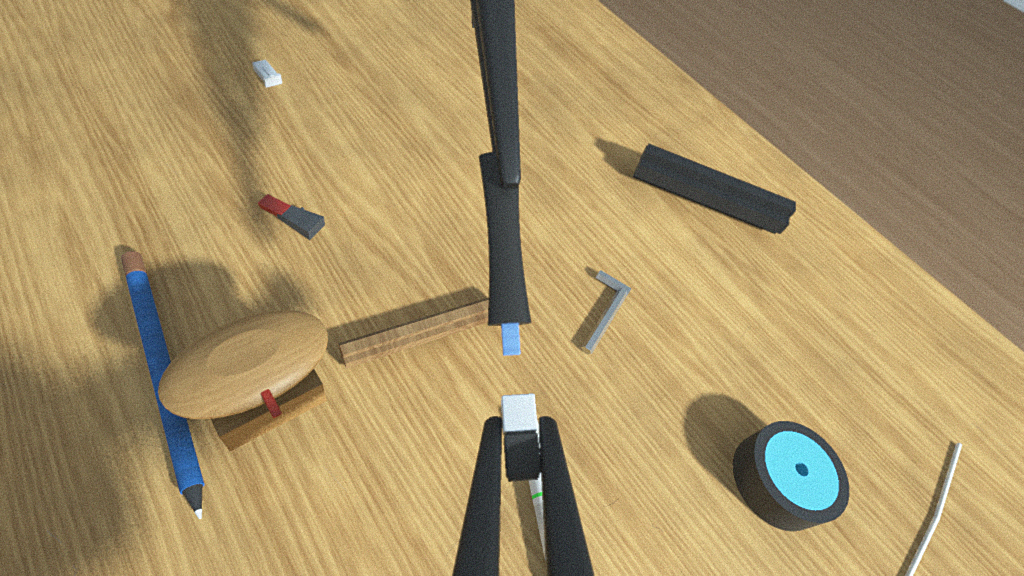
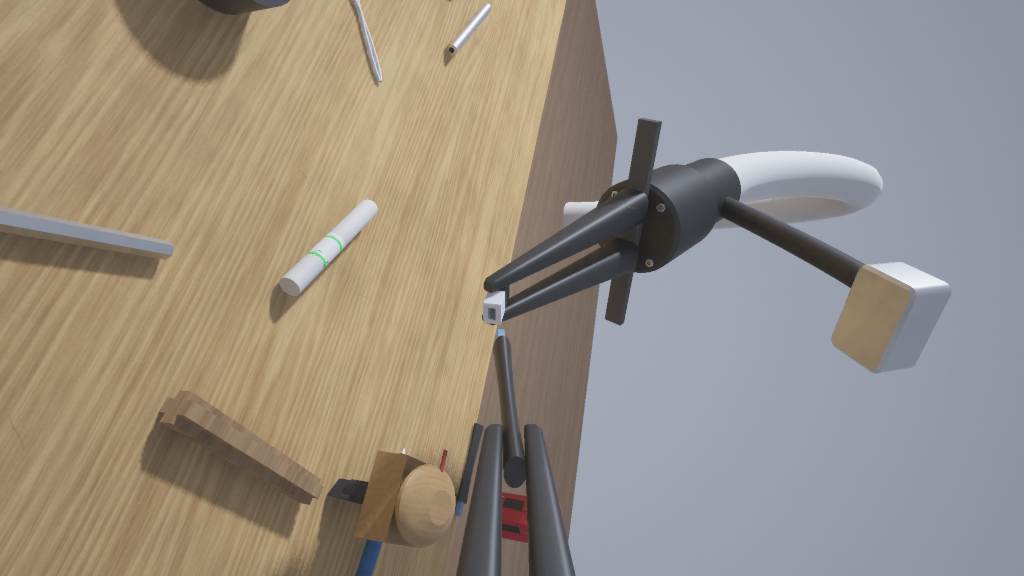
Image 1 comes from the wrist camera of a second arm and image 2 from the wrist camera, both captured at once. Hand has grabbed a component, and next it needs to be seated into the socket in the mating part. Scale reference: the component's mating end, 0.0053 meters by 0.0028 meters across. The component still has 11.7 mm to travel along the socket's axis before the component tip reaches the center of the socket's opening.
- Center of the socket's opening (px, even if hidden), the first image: x=517, y=397
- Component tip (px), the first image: x=511, y=354
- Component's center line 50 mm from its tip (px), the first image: x=501, y=200
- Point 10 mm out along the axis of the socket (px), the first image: x=514, y=365
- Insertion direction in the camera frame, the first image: [0.07, 0.90, -0.43]
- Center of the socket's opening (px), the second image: x=491, y=314
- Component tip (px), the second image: x=500, y=334
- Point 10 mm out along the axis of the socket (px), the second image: x=486, y=328
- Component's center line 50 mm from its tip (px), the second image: x=510, y=431
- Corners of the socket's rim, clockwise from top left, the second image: x=487, y=308, x=495, y=308, x=495, y=320, x=488, y=319
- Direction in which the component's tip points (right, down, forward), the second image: [-0.08, -0.52, 0.85]
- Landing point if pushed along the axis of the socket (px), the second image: x=505, y=318
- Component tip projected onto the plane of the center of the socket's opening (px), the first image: x=514, y=392
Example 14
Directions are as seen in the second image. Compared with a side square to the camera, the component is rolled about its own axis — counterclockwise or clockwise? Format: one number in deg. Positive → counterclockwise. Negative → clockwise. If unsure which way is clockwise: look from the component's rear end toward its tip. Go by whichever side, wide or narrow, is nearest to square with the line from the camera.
-5
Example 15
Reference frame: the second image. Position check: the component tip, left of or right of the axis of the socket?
Right
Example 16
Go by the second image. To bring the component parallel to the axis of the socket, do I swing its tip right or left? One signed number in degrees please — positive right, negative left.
14
